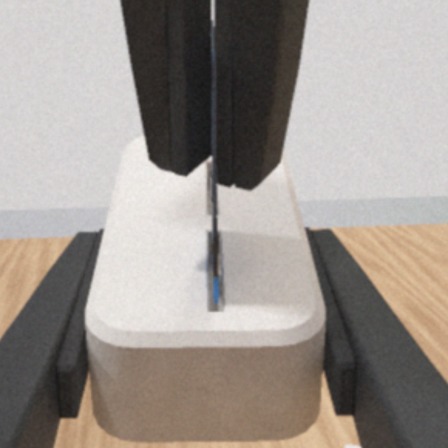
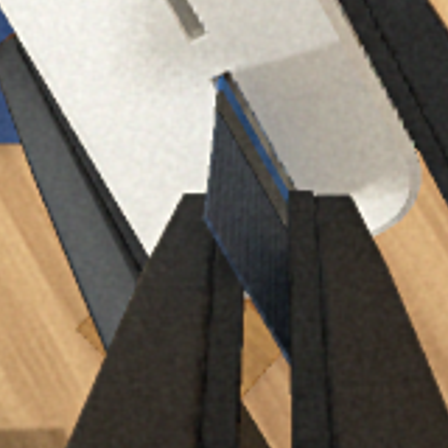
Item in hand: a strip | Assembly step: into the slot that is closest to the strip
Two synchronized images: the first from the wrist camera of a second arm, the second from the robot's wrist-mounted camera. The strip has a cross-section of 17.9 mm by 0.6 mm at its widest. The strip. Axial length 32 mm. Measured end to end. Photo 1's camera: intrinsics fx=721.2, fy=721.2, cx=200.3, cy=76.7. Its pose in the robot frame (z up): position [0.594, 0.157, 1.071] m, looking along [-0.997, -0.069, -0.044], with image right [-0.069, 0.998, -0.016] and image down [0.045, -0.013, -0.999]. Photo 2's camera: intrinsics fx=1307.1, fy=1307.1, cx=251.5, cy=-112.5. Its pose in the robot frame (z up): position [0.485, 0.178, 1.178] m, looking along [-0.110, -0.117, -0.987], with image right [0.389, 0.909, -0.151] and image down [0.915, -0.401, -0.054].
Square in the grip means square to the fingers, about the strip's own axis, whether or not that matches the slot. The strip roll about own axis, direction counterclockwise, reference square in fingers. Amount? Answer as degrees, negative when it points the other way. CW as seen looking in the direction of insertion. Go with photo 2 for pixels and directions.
28

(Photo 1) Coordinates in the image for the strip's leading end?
(214, 263)

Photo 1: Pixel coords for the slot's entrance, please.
(214, 266)

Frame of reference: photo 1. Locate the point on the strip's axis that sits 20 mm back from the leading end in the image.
(213, 131)

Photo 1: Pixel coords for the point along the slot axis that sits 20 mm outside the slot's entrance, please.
(214, 134)

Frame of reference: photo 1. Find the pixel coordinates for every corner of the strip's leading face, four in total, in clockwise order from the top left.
(211, 229), (215, 229), (218, 303), (213, 303)

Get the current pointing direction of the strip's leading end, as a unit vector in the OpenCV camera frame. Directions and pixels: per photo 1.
[0.01, 0.94, 0.33]

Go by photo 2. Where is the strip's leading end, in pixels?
(261, 148)

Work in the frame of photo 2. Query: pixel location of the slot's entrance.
(263, 152)

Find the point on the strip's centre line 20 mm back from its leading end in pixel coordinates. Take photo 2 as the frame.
(259, 236)

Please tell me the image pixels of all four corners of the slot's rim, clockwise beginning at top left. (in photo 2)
(213, 80), (228, 72), (313, 222), (298, 229)

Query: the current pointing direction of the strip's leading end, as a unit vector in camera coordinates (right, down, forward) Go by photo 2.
[0.01, -0.20, 0.98]

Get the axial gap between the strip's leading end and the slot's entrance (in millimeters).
0.2 mm

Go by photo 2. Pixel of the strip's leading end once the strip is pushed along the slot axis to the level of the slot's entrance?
(261, 148)

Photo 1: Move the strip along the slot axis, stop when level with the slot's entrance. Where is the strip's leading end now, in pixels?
(214, 264)
